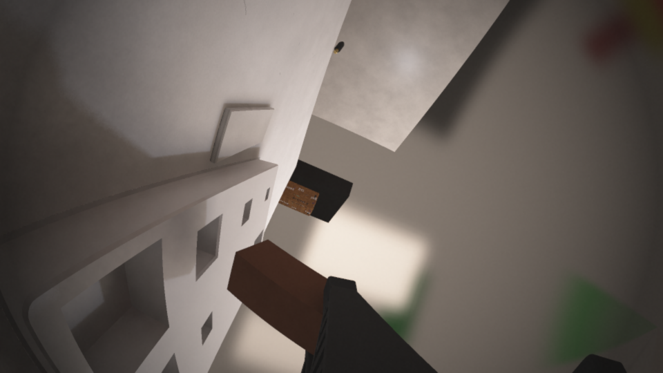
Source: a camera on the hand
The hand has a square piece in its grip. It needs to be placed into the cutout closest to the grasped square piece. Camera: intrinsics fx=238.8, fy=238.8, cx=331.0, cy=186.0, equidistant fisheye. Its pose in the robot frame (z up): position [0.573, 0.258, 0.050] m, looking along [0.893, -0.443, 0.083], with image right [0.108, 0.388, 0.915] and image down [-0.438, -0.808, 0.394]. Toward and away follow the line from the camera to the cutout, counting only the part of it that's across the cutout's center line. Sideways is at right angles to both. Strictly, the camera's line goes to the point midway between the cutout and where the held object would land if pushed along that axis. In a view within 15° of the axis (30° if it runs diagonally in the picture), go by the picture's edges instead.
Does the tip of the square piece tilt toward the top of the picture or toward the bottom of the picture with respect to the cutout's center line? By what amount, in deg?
Up, 19°
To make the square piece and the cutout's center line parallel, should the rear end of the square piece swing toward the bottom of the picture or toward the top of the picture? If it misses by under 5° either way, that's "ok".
Up
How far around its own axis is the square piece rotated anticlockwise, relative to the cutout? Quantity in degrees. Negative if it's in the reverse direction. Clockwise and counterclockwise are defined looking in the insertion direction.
2
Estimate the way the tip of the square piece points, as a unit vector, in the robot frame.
[0.39, -0.12, -0.91]
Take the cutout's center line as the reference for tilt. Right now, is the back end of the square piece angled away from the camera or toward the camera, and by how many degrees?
Toward the camera, 17 degrees
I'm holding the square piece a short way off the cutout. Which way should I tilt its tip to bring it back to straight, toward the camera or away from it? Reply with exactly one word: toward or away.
toward
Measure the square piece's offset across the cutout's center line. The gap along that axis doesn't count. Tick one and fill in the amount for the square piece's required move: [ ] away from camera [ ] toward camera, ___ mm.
Toward camera, 2.2 mm
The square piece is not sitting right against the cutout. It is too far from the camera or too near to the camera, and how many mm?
Too far from the camera, by 2.2 mm.
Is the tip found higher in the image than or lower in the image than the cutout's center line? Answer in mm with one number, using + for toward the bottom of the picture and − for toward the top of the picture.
1.8
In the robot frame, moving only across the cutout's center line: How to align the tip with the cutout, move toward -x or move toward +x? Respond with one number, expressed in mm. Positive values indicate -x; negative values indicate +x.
0.1
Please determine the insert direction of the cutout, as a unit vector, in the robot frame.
[-0.04, -0.14, -0.99]
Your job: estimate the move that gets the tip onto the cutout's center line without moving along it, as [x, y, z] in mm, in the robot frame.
[-0.1, 2.8, -0.4]
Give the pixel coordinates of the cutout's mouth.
(209, 246)
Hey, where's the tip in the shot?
(247, 264)
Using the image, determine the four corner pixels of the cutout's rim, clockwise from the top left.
(198, 232), (221, 216), (217, 256), (196, 278)
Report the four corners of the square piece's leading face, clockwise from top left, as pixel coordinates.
(235, 251), (268, 239), (256, 273), (226, 289)
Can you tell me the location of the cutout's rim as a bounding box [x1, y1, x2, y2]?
[196, 216, 221, 278]
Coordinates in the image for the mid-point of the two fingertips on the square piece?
(328, 314)
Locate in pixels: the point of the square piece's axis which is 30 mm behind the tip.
(308, 308)
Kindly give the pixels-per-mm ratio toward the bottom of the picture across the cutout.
2.4
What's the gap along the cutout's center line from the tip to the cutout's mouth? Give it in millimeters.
17.0 mm
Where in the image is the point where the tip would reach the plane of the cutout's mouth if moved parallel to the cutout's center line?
(209, 251)
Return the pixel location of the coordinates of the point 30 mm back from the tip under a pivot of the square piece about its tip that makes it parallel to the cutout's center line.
(320, 283)
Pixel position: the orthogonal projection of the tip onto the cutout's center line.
(247, 259)
